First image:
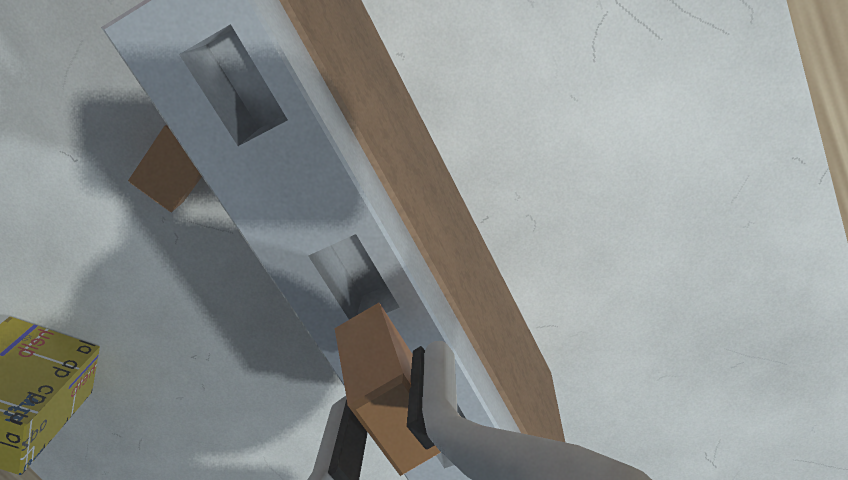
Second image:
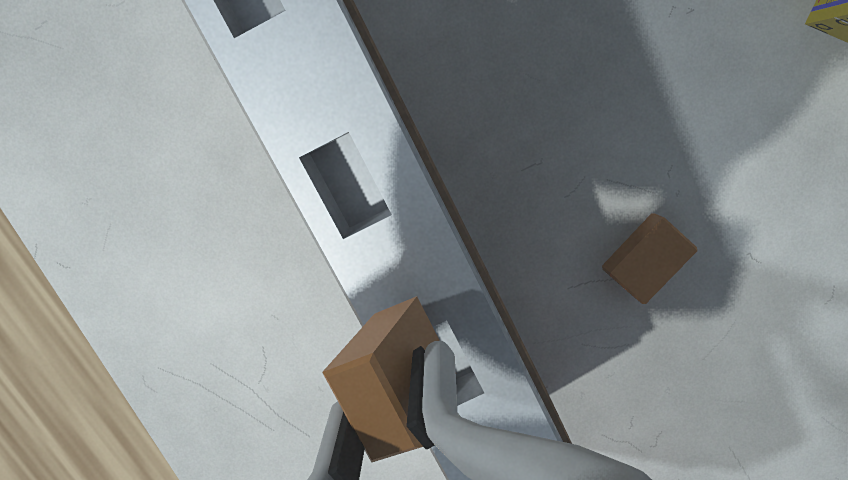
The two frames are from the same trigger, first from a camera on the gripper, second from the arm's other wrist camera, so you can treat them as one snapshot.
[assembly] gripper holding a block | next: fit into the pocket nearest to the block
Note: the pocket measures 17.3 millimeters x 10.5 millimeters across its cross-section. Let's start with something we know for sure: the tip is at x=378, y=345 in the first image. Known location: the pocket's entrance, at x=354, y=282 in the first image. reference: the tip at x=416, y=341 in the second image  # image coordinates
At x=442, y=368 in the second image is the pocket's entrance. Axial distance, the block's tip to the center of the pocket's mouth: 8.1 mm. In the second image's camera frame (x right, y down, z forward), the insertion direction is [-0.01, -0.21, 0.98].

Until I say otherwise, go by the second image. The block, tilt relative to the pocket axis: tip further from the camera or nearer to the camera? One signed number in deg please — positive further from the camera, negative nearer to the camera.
-3
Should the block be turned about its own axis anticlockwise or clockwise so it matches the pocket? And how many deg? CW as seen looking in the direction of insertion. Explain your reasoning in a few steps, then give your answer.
Across its tip, its midline runs from x=398, y=307 to x=433, y=375
Matched to the pocket, that would run from x=398, y=307 to x=433, y=375
So it's rolled about 0°
Answer: 0°
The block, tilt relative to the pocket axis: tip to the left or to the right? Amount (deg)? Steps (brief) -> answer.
Tip at x=416, y=341
20 mm back along its center line: x=381, y=395
If it were straight, that would be at x=416, y=389
The difference has a component of 36.4 px to the left
At about 6.53 px/mm, that's 36.4 / 6.53 = 5.6 mm
Its tail end leans asin(5.6 / 20) = 16° that way, so its tip points to the right
Answer: right, 16°
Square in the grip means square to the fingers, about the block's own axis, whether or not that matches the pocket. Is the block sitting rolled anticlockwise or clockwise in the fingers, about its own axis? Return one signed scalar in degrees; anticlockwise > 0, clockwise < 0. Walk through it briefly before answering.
Across its tip, its midline runs from x=398, y=307 to x=433, y=375
Square in the fingers, that would run from x=394, y=309 to x=438, y=373
So it's rolled about 8° clockwise
Answer: -8
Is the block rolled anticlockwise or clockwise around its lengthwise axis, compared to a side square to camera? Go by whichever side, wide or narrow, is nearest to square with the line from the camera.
clockwise
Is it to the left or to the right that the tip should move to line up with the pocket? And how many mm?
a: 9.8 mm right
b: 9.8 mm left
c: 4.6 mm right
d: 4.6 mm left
c
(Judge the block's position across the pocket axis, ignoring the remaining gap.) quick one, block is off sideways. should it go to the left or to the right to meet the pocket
to the right
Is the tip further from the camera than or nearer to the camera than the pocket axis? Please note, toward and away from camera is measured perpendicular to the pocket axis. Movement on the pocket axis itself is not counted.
nearer
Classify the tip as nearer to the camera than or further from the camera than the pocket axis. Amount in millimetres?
nearer, 9.1 mm
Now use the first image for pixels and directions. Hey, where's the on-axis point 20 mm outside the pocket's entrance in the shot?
x=334, y=341
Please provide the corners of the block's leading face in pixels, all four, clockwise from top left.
x=340, y=327, x=376, y=305, x=413, y=363, x=379, y=383
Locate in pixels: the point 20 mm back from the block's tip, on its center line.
x=396, y=410
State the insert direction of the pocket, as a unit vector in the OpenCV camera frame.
[0.06, -0.43, 0.90]
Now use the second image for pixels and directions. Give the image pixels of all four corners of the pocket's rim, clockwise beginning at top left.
x=399, y=343, x=446, y=320, x=484, y=393, x=438, y=414
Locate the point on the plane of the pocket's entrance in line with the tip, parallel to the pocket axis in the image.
x=416, y=326
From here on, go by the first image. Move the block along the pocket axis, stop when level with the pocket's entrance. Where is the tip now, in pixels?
x=383, y=322
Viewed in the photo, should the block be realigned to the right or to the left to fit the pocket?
Left
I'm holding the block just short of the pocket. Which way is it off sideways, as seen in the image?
Right.
